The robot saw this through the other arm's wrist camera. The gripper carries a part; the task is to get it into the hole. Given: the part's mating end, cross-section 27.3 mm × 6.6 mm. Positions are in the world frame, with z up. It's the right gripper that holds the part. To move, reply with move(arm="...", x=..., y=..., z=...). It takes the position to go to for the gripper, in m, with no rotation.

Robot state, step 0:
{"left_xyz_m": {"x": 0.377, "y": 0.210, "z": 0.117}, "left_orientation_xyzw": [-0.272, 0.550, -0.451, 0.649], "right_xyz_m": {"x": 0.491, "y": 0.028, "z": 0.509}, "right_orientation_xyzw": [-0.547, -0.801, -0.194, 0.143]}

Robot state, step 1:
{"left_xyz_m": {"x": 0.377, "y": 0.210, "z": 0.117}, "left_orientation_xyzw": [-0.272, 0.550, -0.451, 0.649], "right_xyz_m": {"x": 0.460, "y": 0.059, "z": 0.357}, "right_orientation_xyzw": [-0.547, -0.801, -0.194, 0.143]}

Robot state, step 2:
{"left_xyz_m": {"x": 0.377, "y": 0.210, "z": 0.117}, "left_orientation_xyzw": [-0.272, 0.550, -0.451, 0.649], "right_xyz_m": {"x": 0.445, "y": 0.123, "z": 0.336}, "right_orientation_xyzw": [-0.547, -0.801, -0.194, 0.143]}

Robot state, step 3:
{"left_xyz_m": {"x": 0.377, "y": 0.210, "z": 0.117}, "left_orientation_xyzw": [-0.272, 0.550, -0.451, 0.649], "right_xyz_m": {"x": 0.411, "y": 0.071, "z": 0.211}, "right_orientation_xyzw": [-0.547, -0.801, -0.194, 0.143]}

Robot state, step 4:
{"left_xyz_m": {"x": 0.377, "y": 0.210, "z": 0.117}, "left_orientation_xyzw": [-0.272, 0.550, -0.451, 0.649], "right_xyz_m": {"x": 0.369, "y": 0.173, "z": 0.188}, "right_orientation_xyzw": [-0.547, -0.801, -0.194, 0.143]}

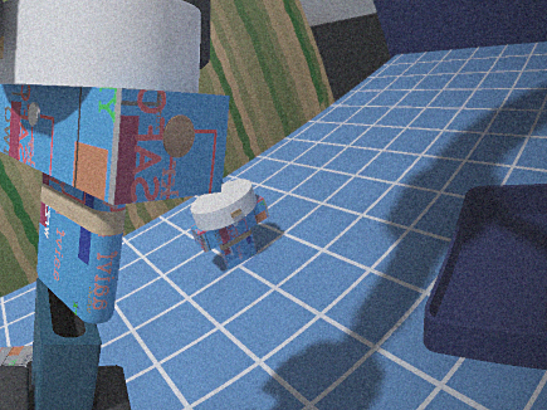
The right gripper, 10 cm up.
move(arm="right", x=0.369, y=0.173, z=0.288)
